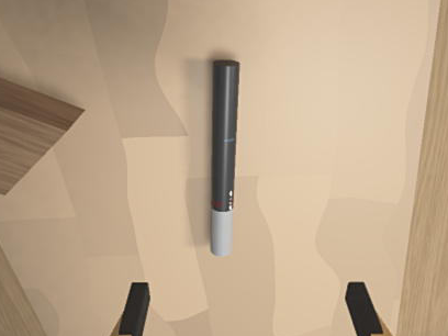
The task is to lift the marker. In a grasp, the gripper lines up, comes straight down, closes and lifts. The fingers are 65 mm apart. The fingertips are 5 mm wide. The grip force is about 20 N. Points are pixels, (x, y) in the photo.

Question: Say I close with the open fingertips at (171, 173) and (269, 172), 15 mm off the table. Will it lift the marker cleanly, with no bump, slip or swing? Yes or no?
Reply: No
